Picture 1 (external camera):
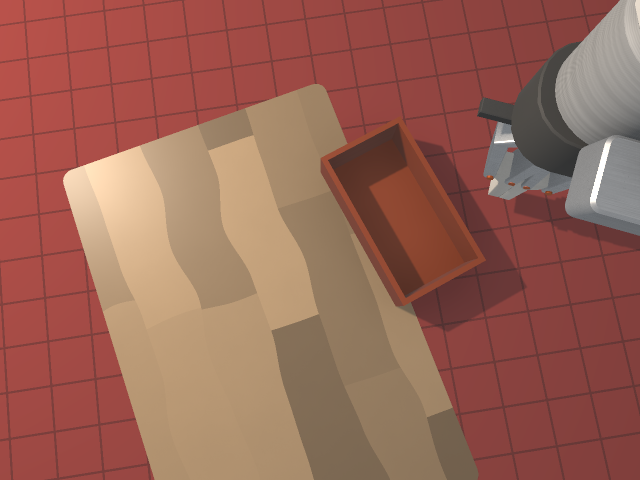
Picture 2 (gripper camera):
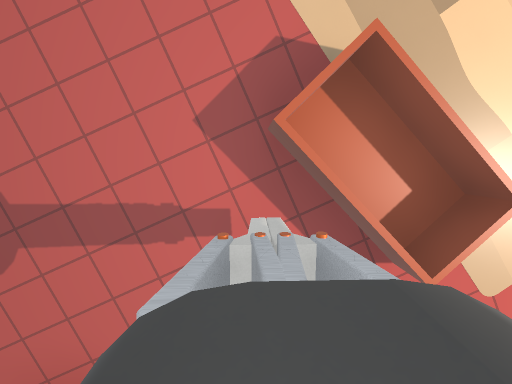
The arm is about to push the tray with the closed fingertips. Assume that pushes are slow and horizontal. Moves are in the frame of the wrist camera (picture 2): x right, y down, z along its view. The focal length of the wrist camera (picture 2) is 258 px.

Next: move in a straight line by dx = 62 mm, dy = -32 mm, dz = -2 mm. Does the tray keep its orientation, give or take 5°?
Yes
